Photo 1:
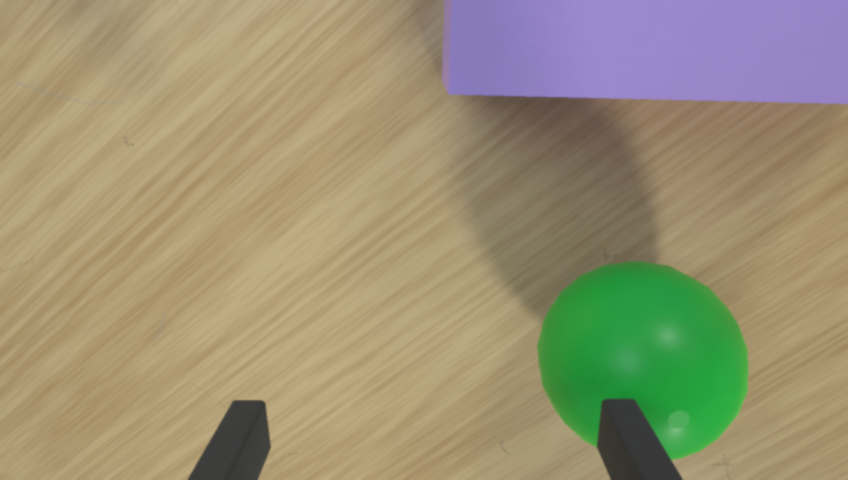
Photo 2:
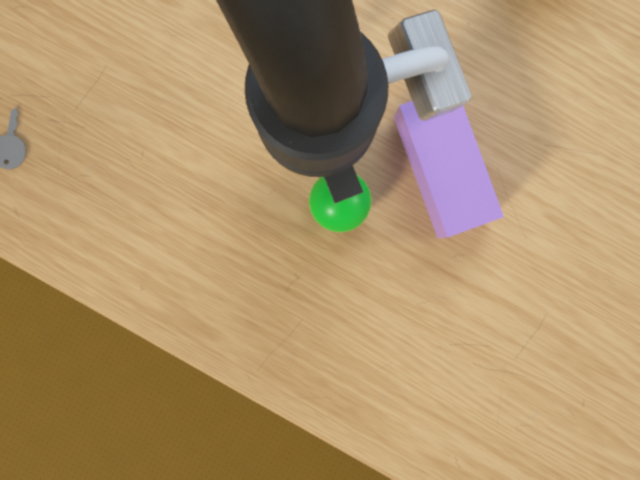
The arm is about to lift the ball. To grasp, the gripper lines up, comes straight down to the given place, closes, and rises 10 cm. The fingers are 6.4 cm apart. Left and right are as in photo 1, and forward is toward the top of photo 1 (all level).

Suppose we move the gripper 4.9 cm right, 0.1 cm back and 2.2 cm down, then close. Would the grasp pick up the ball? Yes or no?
Yes

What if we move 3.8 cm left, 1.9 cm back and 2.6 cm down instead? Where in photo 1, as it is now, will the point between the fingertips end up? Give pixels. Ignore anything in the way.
(283, 418)

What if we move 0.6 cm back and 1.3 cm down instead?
(432, 404)
